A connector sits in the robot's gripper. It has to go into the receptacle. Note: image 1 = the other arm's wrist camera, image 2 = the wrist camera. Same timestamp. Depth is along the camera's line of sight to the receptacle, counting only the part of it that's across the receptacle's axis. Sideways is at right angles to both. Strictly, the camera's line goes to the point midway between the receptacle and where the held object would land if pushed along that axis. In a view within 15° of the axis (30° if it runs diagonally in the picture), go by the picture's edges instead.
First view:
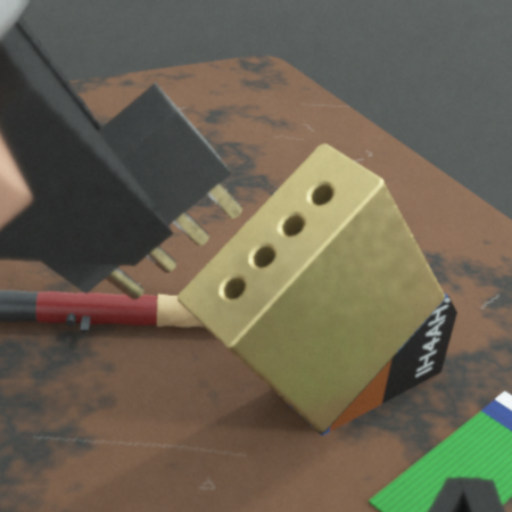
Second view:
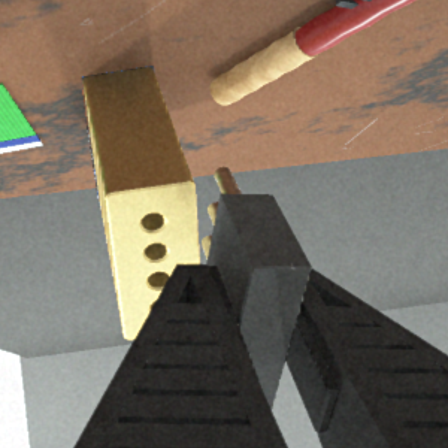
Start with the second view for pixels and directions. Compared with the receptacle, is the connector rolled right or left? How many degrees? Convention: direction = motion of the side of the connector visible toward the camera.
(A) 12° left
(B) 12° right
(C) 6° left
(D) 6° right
B
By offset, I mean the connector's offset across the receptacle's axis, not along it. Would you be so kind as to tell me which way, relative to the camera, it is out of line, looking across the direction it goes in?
Toward the camera
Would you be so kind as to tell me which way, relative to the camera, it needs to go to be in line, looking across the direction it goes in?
Away from the camera
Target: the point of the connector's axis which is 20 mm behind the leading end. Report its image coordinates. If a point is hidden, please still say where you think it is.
(241, 298)
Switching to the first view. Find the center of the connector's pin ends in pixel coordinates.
(185, 251)
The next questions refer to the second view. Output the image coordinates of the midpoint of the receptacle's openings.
(157, 267)
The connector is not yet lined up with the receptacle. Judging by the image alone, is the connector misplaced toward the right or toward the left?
Toward the right
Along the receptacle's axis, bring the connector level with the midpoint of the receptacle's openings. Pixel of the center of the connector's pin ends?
(207, 211)
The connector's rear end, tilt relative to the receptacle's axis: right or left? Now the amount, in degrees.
1° right
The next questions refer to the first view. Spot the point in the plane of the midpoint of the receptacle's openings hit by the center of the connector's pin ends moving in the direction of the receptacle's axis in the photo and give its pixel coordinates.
(195, 262)
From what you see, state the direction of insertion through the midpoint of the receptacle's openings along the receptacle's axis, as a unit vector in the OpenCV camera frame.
[0.40, 0.47, 0.79]
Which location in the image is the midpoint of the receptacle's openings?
(277, 240)
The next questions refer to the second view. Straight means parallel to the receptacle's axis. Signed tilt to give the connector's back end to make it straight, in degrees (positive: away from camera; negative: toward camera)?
+2°
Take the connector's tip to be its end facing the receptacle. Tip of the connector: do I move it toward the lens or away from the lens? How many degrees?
Toward the lens, 2°
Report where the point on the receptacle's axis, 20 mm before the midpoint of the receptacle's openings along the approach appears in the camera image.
(177, 343)
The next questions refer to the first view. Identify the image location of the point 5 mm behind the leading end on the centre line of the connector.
(171, 239)
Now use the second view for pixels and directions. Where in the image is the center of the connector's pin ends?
(212, 225)
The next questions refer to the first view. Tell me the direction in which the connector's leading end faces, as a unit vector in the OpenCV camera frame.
[0.43, 0.45, 0.79]
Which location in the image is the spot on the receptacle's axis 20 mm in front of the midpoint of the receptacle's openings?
(230, 180)
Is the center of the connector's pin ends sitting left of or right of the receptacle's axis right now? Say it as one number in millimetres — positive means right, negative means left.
-14
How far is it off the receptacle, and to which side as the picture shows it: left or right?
14 mm to the left
